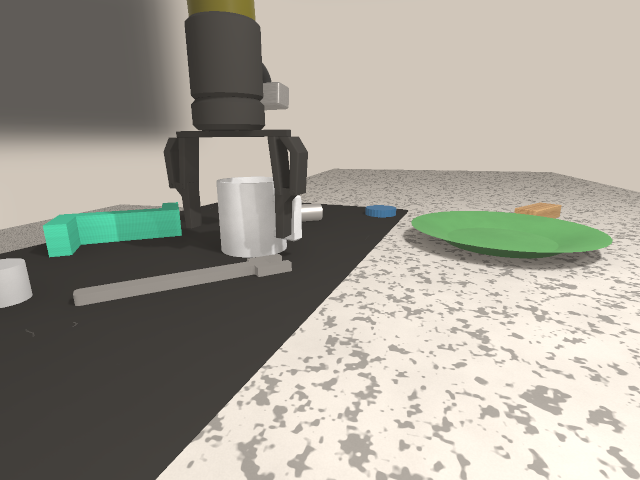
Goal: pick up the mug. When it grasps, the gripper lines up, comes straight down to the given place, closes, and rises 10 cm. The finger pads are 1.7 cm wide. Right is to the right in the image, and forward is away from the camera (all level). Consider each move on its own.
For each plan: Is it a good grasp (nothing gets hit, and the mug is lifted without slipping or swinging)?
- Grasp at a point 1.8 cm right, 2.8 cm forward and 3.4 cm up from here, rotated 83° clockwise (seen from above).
Yes.
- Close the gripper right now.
No.
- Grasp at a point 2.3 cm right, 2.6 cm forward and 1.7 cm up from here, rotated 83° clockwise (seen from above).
Yes.
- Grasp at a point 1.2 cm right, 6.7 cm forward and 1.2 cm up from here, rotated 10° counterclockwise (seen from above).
No.
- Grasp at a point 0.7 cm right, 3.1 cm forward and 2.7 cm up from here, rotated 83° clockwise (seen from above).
Yes.
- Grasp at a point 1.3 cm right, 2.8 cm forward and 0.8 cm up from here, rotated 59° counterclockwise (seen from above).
Yes.
